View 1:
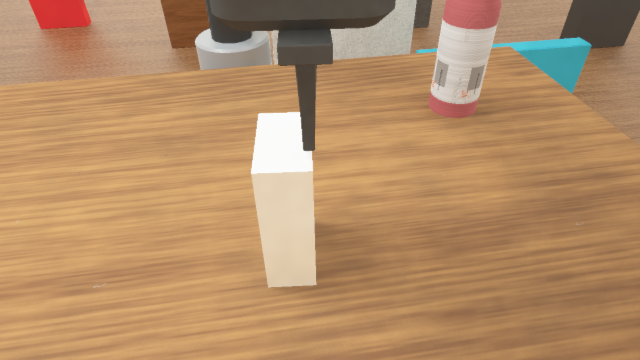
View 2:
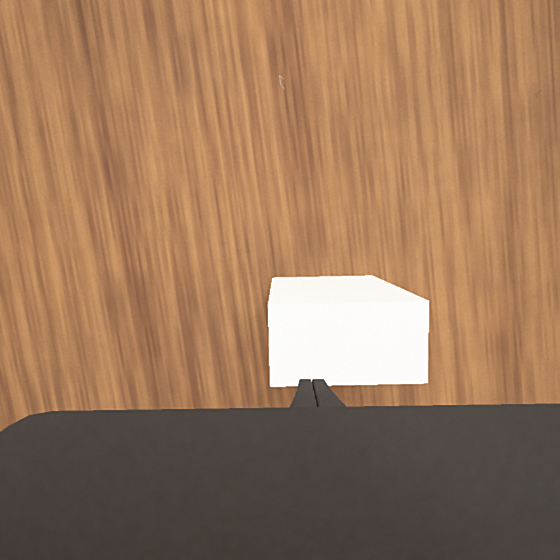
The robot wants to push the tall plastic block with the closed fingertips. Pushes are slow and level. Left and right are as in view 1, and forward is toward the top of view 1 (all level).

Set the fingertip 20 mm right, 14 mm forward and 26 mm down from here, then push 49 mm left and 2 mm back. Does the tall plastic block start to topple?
Yes.
